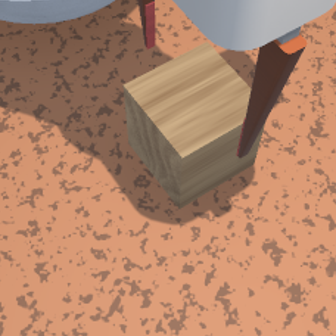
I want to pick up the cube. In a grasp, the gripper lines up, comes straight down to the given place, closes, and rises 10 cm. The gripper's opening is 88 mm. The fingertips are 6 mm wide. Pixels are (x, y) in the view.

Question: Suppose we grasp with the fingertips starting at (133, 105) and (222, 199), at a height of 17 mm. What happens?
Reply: It's held firmly, and lifts cleanly.
